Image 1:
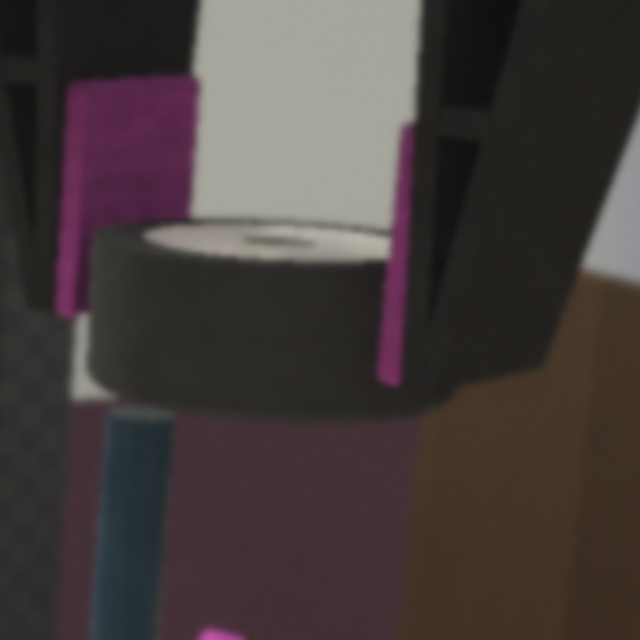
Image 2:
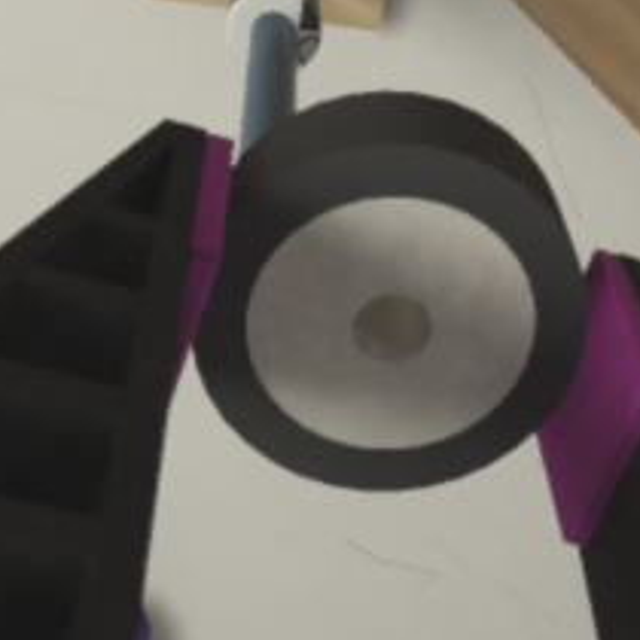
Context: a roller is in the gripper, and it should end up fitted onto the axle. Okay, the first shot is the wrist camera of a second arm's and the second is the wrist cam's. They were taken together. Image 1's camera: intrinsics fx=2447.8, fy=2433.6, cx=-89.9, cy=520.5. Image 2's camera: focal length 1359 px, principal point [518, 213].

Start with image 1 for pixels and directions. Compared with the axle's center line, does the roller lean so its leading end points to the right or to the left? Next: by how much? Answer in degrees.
1° right
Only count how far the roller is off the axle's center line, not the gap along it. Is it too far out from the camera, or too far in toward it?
Too far in toward the camera, 2.2 mm.
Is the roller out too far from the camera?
No
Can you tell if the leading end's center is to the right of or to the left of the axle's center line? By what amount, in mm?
10.5 mm right
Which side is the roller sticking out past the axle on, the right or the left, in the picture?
right
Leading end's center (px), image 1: [268, 388]
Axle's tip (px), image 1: [141, 413]
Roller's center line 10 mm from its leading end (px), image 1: [276, 270]
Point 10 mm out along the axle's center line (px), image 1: [150, 299]
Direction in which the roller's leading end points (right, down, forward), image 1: [-0.03, 0.97, 0.24]
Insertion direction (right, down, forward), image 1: [-0.05, 0.97, 0.26]
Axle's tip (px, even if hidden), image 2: [262, 253]
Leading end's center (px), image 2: [386, 256]
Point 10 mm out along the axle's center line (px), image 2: [259, 308]
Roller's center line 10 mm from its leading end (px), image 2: [391, 313]
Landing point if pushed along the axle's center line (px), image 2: [384, 239]
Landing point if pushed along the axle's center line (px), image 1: [264, 428]
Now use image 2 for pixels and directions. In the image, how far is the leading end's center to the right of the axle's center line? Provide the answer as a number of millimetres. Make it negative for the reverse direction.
10.7
